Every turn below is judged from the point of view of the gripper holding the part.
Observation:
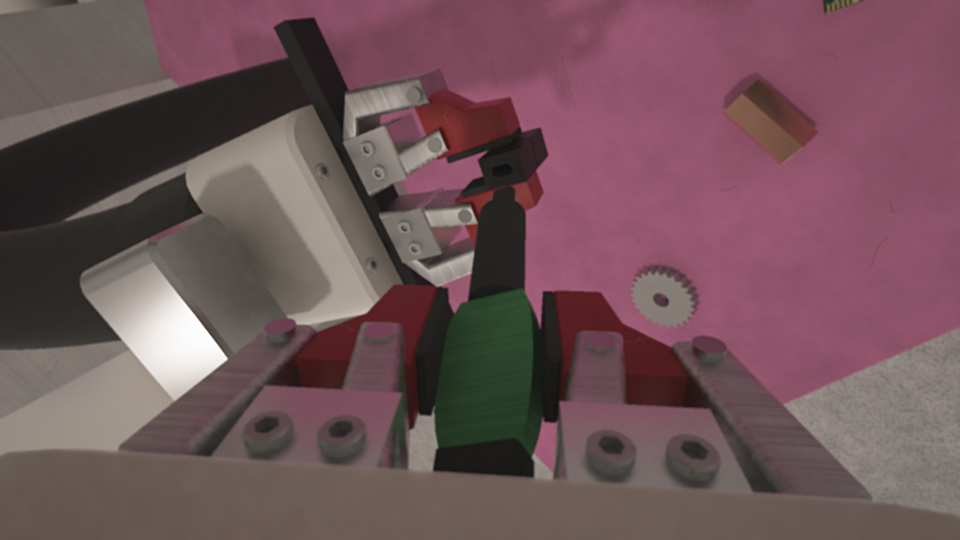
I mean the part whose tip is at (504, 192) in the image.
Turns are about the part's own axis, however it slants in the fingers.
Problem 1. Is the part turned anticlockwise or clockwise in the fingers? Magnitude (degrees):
22 deg anticlockwise
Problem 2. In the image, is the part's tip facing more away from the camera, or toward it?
away
